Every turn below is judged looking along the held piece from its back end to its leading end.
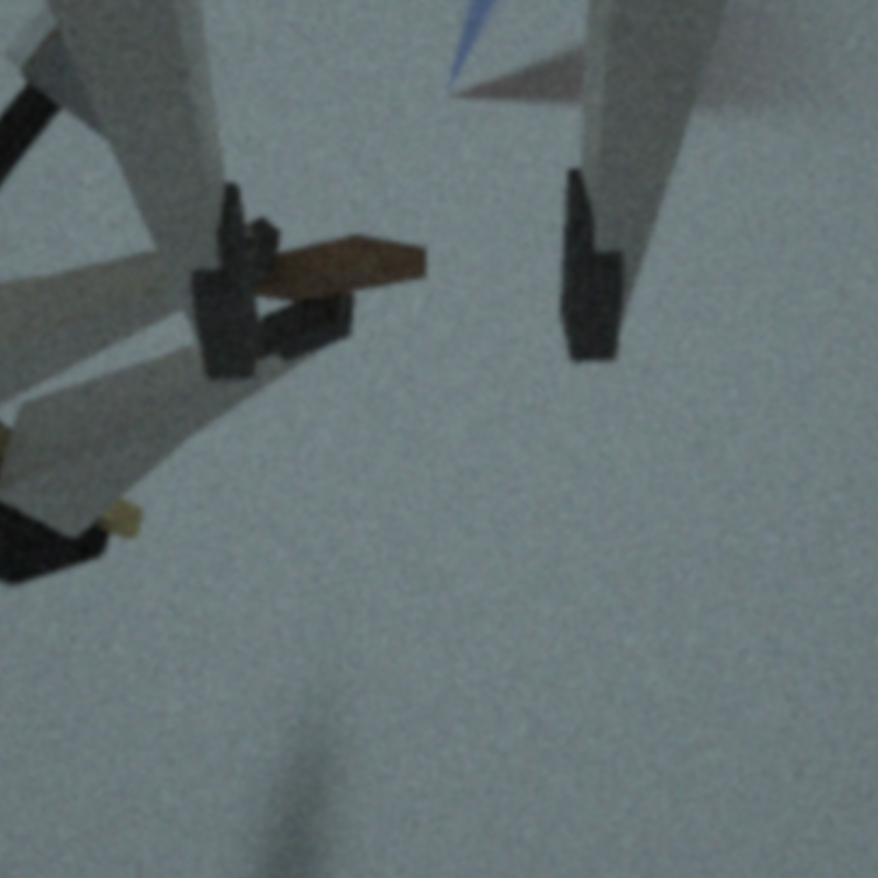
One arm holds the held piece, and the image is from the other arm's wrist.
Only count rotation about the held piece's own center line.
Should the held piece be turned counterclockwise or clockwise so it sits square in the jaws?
Counterclockwise
